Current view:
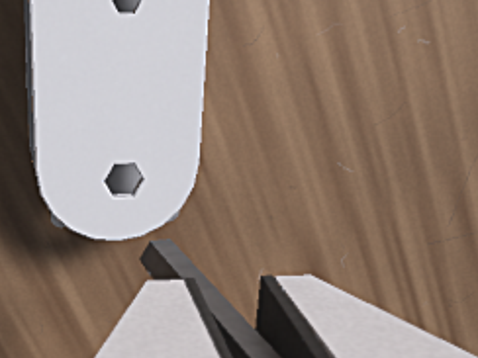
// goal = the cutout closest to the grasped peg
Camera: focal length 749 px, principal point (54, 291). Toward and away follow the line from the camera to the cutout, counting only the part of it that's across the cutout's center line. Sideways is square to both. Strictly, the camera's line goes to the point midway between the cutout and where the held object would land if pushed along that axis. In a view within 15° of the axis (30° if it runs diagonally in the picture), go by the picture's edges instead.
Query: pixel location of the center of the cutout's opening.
(123, 181)

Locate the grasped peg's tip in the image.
(158, 256)

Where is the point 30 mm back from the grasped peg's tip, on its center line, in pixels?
(233, 344)

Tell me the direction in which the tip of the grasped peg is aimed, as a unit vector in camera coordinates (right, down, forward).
[-0.22, -0.44, 0.87]

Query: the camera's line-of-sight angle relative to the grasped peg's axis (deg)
31°

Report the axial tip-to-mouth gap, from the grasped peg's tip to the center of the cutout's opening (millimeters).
33 mm

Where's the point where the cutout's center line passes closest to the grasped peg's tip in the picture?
(158, 241)

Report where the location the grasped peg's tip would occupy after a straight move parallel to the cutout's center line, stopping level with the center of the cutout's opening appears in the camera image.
(124, 193)

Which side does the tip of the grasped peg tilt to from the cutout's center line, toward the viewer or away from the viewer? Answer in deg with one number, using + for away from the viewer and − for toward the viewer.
-4

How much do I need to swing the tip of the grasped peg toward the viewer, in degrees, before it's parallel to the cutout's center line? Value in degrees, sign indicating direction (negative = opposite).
-4

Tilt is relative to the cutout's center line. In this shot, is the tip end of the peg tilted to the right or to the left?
It's tilted to the left.

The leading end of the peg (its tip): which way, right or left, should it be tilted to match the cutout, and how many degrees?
Right, 6°

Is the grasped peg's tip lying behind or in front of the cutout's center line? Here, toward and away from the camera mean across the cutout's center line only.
Behind

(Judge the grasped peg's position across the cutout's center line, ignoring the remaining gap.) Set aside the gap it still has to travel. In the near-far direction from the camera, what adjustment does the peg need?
Move it nearer the camera.
